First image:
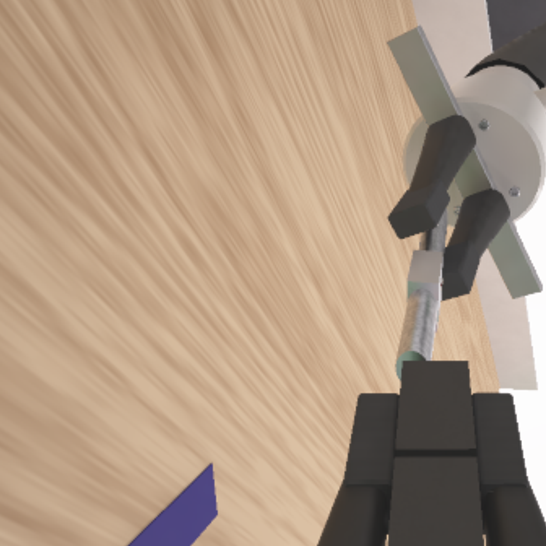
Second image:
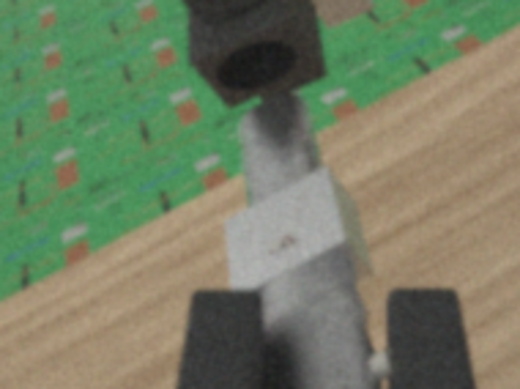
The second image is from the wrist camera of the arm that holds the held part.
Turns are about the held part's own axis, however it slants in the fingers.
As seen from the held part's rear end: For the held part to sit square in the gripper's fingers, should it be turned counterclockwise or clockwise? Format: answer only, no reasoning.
clockwise
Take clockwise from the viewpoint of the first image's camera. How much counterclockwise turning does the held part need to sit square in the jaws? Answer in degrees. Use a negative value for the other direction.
29
